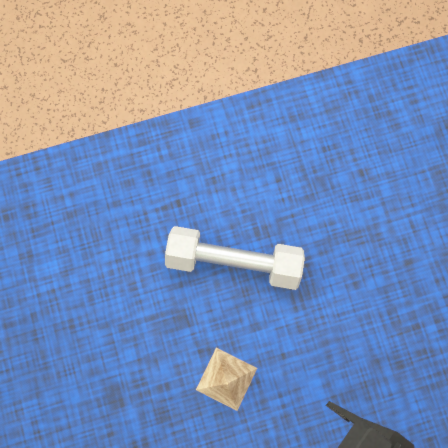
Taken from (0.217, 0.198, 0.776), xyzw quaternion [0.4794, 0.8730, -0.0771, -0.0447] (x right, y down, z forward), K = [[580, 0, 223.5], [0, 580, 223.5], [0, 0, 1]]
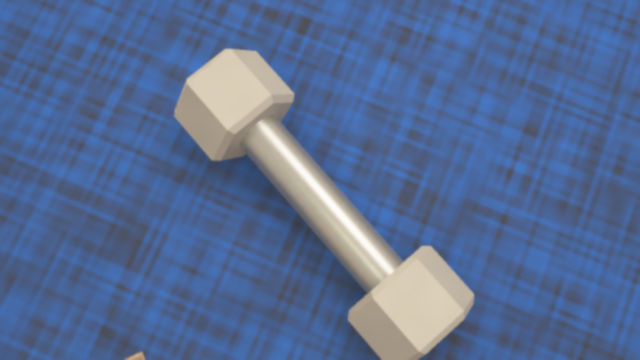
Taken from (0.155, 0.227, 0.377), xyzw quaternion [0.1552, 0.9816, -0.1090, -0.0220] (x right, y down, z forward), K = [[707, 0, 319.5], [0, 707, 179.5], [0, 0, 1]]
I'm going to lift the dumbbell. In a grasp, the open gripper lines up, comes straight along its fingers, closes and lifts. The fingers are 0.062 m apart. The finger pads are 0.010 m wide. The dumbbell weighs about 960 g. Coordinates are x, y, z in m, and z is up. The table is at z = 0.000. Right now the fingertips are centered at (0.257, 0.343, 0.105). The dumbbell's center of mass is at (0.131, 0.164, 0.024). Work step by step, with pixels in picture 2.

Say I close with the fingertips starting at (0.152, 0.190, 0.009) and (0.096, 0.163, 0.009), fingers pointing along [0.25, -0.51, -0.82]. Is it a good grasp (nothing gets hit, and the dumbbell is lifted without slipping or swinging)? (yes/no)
Open fingertips: (297, 267) and (381, 186)
Their height above the table: 0.009 m
Way in: clear.
The fingers overlap it by 0.036 m from their tips.
Width at the pads: 0.024 m
Once gripped, the pads press on it head-on.
Weight: about 960 g
Center of mass: (320, 202)
The pads can hold that.
Answer: yes
